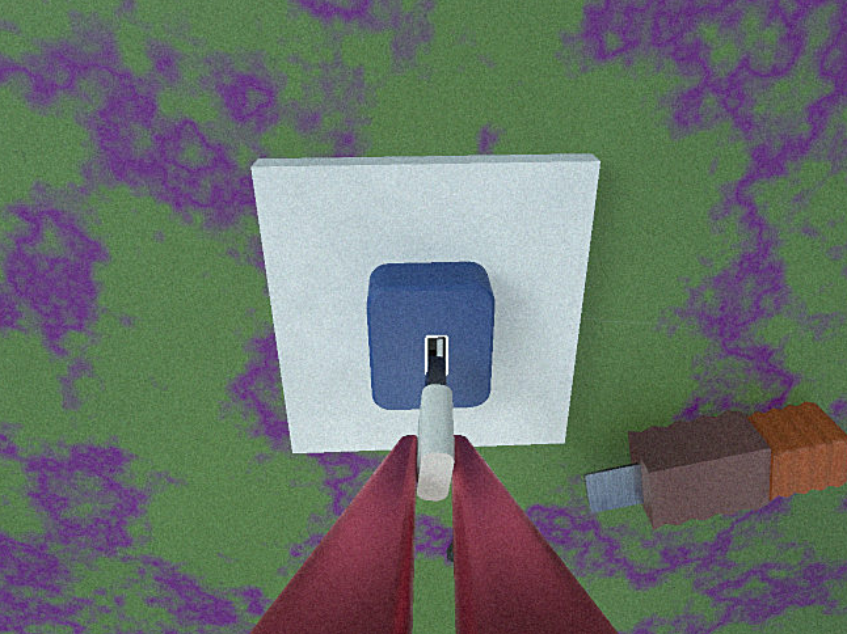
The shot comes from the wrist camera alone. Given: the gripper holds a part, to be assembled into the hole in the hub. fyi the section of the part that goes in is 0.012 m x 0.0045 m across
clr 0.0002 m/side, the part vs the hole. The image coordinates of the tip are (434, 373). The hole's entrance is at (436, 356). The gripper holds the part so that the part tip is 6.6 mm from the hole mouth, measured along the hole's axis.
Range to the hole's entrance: 15.6 cm
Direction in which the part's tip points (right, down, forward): [0.00, -0.52, 0.85]
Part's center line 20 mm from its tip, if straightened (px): (439, 426)
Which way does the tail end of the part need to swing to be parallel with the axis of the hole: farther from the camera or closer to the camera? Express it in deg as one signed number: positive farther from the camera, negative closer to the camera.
-5
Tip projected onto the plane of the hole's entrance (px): (433, 358)
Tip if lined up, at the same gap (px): (438, 371)
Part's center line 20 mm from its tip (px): (434, 433)
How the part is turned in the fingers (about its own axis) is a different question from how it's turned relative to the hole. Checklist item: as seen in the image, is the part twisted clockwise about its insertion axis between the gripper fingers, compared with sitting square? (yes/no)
Yes
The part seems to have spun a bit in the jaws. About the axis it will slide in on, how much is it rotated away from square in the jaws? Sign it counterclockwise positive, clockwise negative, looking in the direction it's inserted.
-6°
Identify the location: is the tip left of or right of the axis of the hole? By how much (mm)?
0.9 mm left
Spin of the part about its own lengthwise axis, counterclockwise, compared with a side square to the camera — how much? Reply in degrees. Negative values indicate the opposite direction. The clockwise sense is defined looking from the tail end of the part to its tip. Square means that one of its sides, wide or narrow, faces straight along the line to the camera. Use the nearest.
-6
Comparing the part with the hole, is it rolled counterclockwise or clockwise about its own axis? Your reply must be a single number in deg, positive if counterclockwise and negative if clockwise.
-6
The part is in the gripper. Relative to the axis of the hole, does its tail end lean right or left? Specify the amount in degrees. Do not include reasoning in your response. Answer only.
3° left
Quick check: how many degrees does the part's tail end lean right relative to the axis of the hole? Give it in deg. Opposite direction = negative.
-3
